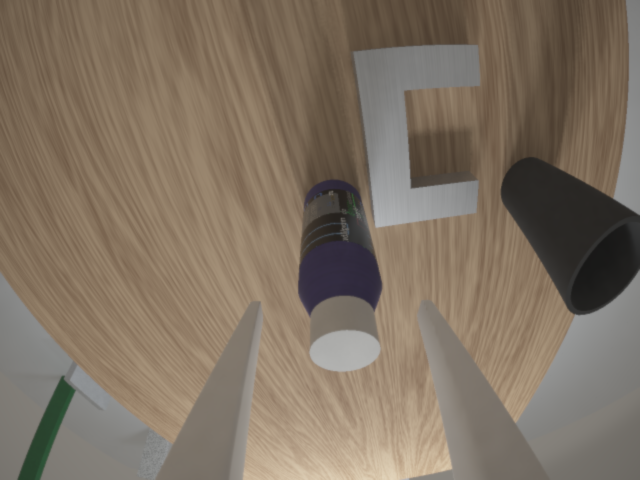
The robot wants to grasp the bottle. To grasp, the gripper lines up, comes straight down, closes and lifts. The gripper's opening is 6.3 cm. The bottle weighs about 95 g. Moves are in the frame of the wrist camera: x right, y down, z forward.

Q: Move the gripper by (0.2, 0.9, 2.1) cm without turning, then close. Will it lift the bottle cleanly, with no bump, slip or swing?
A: Yes

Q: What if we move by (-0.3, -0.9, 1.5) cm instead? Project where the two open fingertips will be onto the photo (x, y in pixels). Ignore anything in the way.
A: (262, 281) and (404, 281)

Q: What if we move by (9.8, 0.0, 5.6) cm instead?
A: (445, 285) and (528, 281)

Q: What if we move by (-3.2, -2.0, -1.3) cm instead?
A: (171, 259) and (343, 261)

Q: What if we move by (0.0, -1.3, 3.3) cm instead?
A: (273, 268) and (400, 268)
